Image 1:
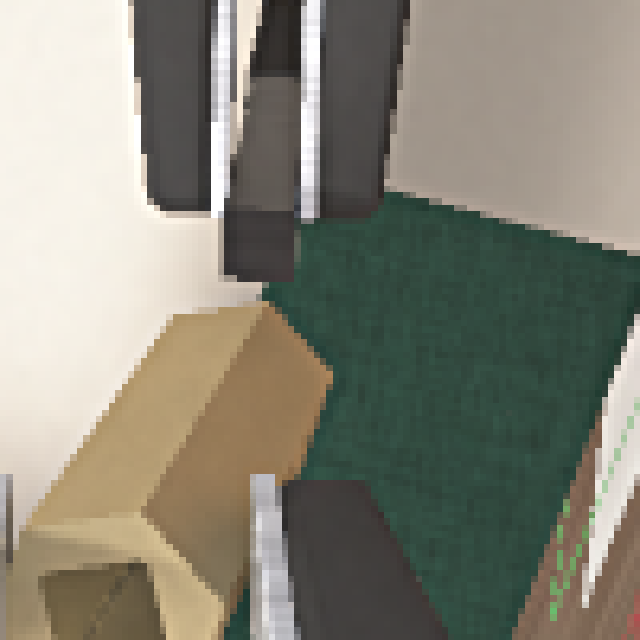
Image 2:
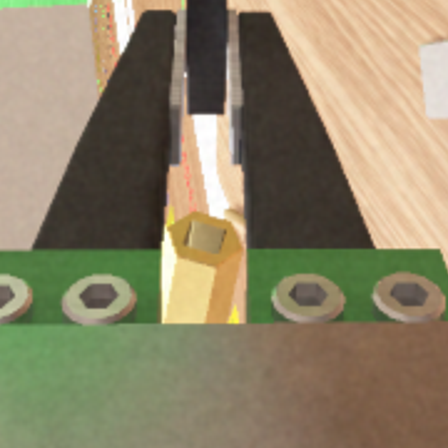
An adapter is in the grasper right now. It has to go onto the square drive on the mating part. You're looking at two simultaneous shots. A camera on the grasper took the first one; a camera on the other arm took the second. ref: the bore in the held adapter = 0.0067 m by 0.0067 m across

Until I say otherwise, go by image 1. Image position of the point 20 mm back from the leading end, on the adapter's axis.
(178, 492)
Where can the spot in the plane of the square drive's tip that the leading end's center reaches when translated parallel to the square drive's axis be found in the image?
(258, 264)
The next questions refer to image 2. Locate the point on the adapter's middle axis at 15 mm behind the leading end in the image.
(192, 299)
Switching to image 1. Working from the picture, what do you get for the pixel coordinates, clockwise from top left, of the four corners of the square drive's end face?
(222, 208), (296, 210), (294, 282), (220, 279)
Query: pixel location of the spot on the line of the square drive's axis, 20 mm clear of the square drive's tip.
(246, 321)
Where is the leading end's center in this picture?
(239, 387)
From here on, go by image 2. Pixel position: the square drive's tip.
(206, 103)
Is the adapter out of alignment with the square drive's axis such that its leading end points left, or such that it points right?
Right
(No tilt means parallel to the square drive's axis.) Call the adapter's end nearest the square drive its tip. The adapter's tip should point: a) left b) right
a
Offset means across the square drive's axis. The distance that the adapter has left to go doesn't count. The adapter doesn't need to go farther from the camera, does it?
No, it doesn't.
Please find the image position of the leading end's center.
(204, 237)
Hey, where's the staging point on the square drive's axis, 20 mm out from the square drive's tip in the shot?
(205, 200)
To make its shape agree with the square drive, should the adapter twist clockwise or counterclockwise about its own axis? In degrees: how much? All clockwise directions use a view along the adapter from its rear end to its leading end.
13° clockwise
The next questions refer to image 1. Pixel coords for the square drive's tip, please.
(258, 245)
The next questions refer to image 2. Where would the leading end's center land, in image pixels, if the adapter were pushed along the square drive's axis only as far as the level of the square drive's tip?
(206, 98)
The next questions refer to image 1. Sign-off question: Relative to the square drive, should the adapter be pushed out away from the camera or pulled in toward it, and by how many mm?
In toward the camera, 1.7 mm
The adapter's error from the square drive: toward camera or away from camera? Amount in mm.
Away from camera, 1.7 mm.
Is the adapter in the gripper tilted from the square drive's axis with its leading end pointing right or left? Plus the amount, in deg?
8° right
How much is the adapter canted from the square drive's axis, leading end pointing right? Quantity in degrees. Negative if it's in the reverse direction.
8
